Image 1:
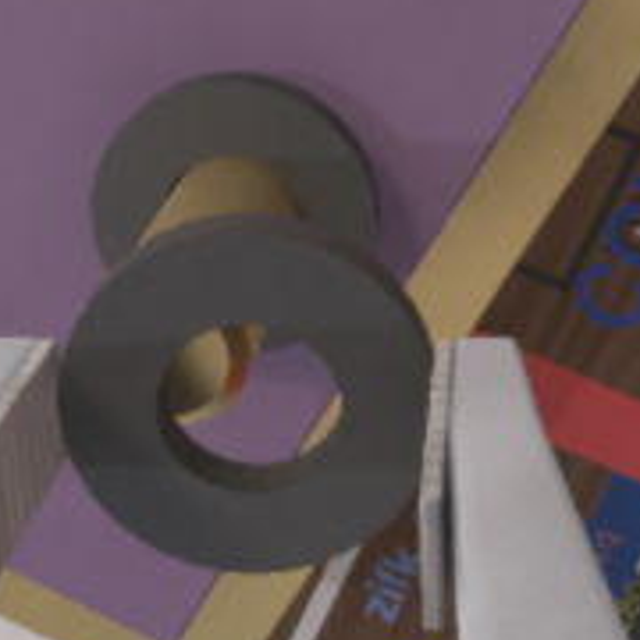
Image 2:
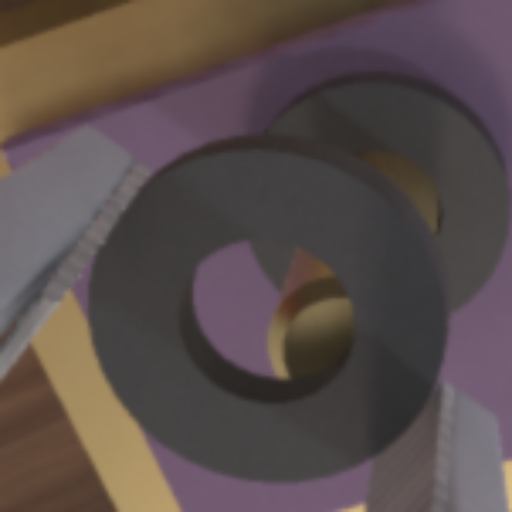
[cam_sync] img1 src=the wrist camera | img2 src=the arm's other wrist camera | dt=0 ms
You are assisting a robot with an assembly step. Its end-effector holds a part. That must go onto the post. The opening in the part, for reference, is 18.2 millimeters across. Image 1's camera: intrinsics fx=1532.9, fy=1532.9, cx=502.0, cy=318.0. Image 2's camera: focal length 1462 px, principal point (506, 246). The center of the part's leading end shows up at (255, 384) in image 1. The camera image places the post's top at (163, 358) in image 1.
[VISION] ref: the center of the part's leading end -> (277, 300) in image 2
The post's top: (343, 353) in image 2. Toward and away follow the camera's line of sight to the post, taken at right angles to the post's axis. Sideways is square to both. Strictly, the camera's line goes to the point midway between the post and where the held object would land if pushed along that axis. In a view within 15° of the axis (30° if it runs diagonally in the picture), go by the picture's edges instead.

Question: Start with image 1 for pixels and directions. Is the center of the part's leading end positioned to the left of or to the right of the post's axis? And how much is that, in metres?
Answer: Right, 0.0096 m
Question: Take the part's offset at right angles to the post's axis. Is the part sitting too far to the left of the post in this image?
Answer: No
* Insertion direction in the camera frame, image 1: [0.00, -0.37, 0.93]
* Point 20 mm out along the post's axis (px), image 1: (118, 445)
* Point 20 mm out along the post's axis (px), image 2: (321, 444)
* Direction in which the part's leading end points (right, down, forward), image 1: [-0.05, -0.37, 0.93]
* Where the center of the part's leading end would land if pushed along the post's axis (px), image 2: (281, 291)
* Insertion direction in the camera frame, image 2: [0.00, -0.37, 0.93]
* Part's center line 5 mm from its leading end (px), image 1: (250, 405)
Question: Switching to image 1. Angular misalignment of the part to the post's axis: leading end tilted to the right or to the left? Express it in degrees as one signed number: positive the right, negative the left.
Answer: -3
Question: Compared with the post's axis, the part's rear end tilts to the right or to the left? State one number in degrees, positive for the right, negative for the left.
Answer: +3
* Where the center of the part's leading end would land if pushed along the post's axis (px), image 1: (259, 374)
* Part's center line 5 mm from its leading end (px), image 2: (268, 318)
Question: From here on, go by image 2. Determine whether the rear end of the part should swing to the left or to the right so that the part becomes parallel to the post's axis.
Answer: Right
